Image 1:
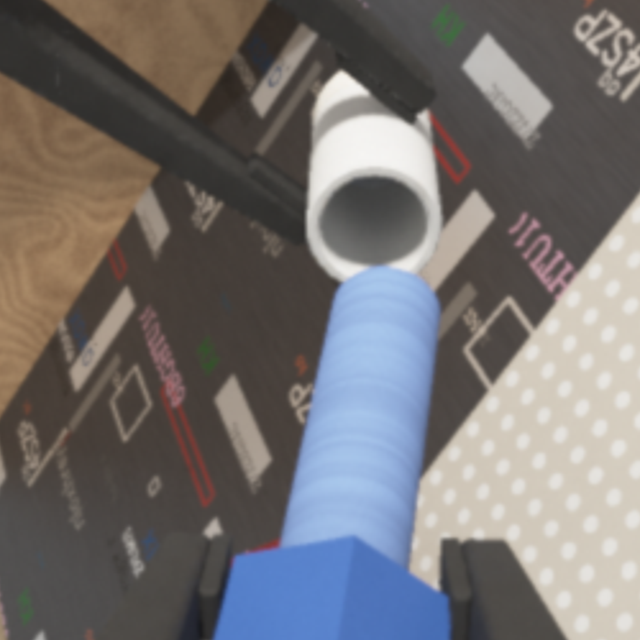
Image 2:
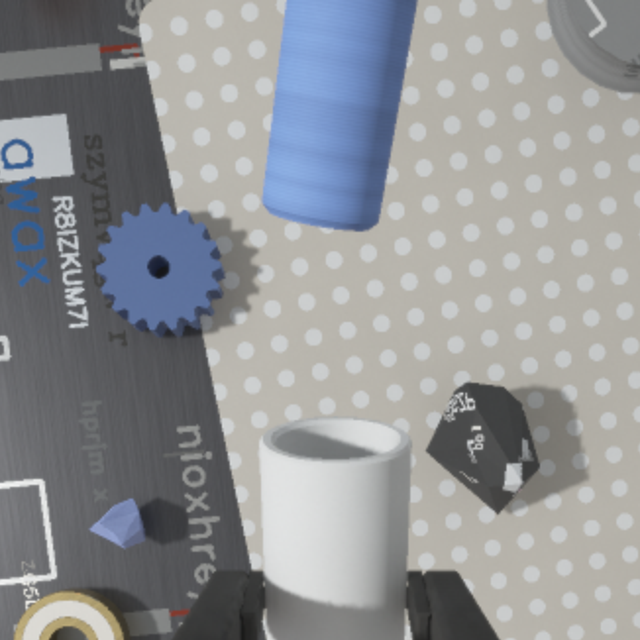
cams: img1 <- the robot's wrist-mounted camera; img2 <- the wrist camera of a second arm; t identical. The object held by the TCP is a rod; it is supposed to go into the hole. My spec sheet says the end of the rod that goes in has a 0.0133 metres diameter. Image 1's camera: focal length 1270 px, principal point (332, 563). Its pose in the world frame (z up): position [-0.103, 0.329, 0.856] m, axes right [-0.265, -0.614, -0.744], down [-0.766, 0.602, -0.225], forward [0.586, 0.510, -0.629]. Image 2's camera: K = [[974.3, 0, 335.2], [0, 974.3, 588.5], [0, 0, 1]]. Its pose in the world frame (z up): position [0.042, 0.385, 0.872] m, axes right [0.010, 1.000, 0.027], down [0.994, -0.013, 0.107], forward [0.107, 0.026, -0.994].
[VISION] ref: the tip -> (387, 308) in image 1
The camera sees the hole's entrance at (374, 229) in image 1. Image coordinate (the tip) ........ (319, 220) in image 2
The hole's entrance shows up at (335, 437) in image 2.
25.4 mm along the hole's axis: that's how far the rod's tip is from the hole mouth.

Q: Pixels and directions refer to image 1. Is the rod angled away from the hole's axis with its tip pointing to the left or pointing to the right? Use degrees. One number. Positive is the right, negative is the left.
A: 7
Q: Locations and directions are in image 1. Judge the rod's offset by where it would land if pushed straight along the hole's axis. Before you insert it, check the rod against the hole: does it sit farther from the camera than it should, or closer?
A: Closer
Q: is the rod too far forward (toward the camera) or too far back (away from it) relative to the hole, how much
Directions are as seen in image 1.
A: too far forward, 1.2 mm
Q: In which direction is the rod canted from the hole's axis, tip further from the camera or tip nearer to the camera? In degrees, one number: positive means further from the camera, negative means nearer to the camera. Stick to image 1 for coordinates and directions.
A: -6
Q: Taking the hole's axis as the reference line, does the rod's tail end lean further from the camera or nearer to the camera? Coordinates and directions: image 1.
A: further
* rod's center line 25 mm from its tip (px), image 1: (364, 439)
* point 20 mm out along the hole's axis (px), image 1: (375, 297)
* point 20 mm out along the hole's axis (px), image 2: (335, 270)
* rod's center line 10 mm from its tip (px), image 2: (333, 123)
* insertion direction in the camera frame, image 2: [0.00, 0.89, 0.45]
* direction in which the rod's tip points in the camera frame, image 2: [-0.16, 0.87, 0.46]
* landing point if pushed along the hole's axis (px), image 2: (320, 437)
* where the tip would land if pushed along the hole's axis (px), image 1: (383, 220)
